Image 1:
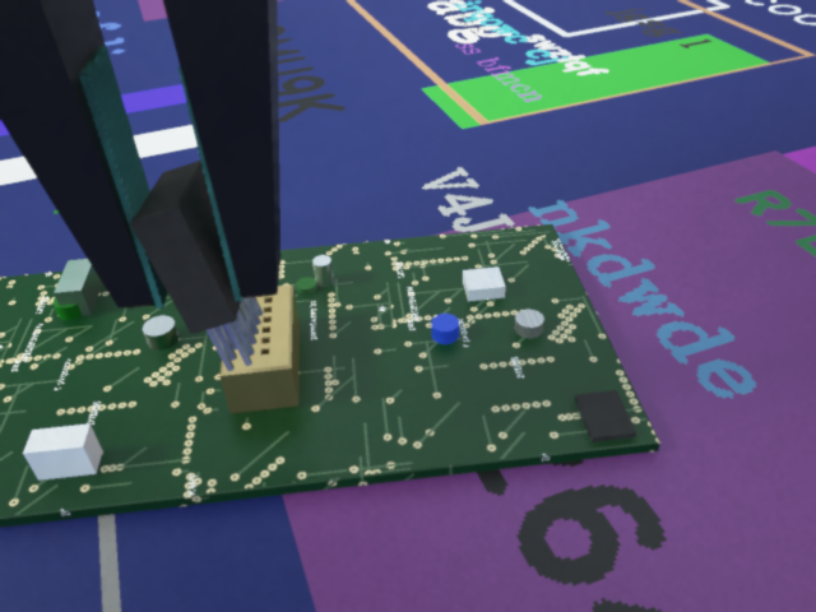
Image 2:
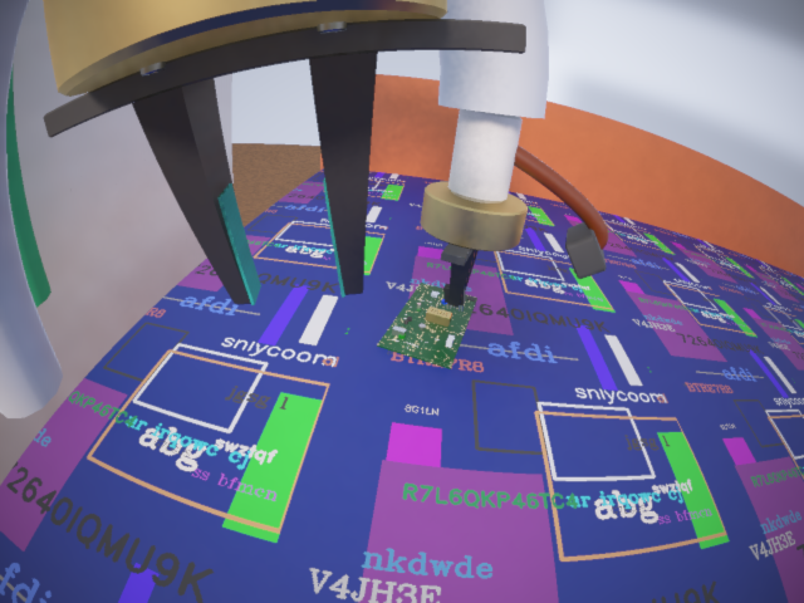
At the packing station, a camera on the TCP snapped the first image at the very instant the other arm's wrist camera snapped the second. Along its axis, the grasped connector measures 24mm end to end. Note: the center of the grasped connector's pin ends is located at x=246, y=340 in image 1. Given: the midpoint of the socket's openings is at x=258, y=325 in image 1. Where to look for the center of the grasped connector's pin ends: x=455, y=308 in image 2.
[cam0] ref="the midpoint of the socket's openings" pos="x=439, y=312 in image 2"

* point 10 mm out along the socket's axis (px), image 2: x=441, y=302
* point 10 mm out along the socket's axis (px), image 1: x=247, y=274

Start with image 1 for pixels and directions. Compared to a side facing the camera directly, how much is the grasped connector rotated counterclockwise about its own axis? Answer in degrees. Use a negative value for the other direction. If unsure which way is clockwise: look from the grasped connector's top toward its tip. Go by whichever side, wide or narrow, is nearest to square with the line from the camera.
-21
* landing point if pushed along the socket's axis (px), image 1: x=256, y=379
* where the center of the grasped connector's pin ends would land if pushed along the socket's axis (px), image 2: x=453, y=316

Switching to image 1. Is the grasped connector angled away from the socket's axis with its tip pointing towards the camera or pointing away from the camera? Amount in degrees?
towards, 12°

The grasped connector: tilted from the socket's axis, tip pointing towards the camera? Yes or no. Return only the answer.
yes
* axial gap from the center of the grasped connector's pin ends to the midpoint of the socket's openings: 7.6 mm
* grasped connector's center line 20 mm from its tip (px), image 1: x=182, y=214

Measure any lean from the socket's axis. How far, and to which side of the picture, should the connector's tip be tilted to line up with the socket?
12° to the left

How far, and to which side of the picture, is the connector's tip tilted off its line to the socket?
12° to the right

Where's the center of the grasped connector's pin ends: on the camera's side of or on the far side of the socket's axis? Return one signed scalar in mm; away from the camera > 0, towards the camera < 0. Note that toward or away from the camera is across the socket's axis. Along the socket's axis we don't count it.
-12.2

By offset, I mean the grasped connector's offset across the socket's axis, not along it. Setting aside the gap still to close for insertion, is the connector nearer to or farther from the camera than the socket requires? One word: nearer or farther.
nearer

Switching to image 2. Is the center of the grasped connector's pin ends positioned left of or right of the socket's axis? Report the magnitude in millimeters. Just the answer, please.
right, 12.3 mm

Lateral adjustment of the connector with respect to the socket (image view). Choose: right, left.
Left
